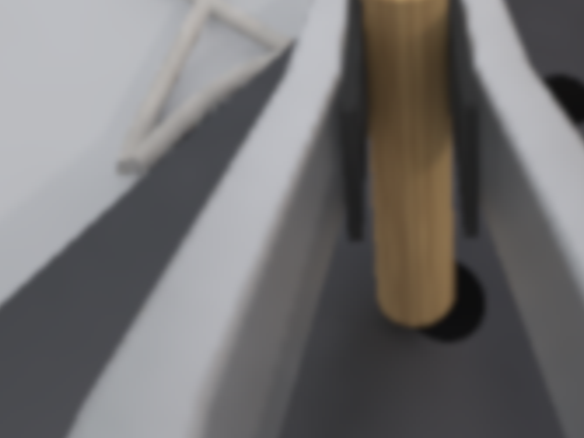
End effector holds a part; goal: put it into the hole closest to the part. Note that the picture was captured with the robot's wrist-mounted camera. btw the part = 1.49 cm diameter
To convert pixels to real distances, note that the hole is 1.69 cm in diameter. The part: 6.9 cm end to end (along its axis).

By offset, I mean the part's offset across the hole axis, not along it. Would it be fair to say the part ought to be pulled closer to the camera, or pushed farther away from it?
pushed

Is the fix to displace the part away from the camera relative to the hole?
Yes

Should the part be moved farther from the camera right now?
Yes

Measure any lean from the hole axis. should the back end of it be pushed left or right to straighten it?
right

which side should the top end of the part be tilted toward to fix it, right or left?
right

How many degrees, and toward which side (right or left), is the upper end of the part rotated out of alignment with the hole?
9.0° to the left

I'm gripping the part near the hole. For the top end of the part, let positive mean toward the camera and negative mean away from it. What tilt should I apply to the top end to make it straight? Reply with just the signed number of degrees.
10.3

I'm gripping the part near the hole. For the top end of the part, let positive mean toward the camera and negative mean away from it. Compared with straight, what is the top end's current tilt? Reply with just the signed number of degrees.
-10.3

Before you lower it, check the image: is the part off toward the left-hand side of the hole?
Yes

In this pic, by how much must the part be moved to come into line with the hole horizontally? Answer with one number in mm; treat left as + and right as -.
-5.8 mm

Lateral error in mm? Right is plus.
-5.8 mm
